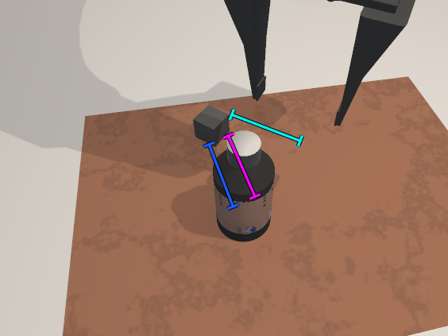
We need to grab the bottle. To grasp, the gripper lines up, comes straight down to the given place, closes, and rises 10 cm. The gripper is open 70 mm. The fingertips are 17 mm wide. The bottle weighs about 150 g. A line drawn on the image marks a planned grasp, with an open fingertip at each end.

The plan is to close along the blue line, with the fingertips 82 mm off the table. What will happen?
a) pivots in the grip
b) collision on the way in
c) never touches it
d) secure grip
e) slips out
e
